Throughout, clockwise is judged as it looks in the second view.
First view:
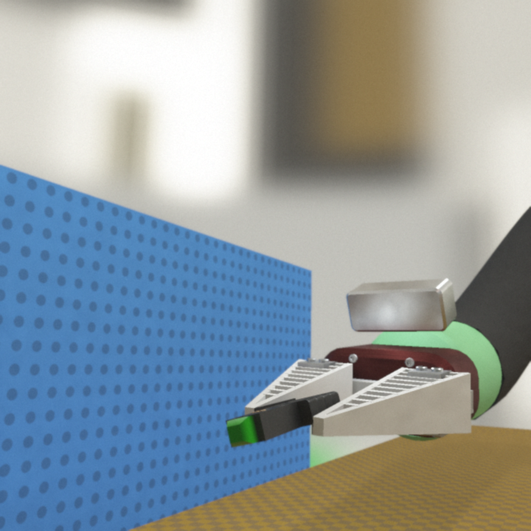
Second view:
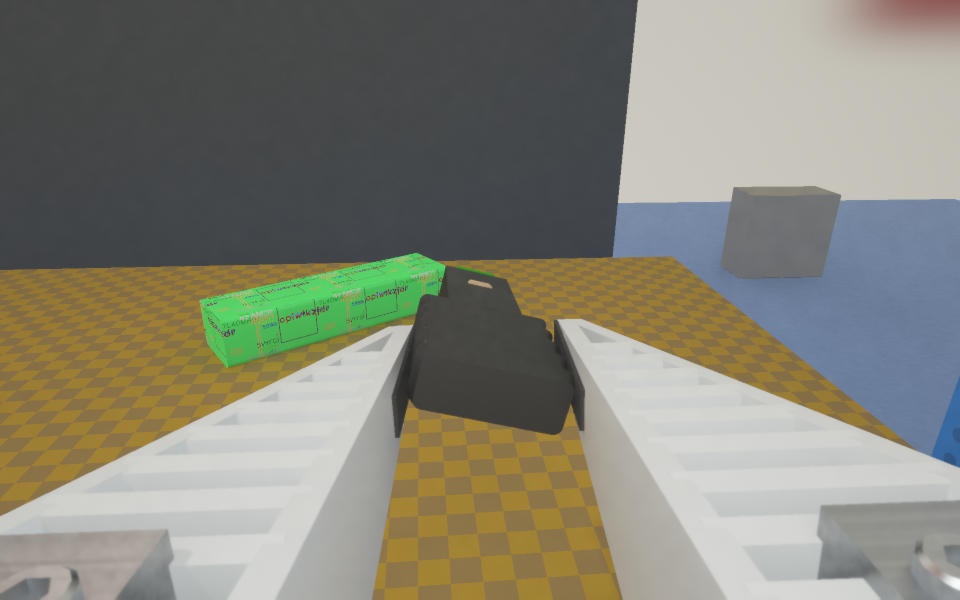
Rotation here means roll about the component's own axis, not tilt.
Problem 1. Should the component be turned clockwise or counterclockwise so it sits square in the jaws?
Counterclockwise
